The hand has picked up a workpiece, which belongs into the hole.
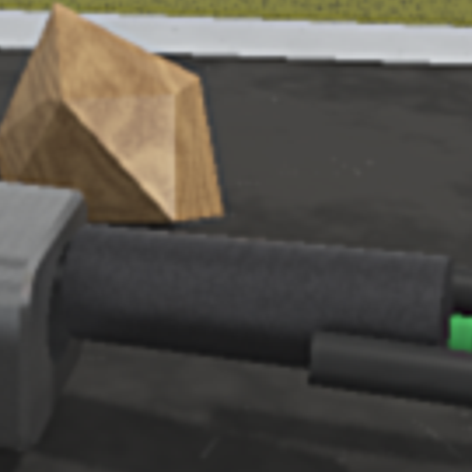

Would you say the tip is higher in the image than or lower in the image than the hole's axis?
higher
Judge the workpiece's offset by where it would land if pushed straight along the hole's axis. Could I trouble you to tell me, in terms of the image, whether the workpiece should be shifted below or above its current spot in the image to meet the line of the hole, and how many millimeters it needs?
Below, 4.5 mm
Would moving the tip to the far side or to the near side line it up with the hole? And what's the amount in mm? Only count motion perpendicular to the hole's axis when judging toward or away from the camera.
Unclear from this view: probably between 9.0 mm to the near side and 5.0 mm to the far side. I'd look again from closer, or from another side.
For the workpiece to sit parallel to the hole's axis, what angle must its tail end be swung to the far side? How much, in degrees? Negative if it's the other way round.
10
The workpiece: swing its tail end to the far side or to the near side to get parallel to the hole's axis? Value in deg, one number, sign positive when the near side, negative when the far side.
-10
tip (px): [84, 282]
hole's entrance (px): [64, 301]
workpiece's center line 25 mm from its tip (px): [200, 294]
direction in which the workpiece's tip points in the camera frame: [-0.91, -0.06, 0.40]
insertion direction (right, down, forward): [-0.97, -0.10, 0.24]
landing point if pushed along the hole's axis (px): [69, 280]
